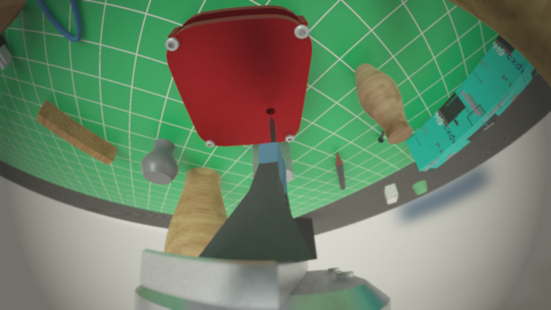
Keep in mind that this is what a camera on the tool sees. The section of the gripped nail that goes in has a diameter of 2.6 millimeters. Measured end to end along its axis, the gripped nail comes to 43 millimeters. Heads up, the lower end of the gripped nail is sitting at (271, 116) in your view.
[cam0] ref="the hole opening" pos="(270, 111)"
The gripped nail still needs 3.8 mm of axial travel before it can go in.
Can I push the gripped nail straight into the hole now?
Yes. It's lined up and straight, so push it straight in.
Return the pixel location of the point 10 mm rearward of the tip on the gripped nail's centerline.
(272, 131)
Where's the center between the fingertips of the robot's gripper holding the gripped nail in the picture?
(273, 156)
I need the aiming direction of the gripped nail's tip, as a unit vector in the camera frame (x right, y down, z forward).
[-0.09, -0.86, 0.51]
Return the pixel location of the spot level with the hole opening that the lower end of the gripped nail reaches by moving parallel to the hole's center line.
(270, 111)
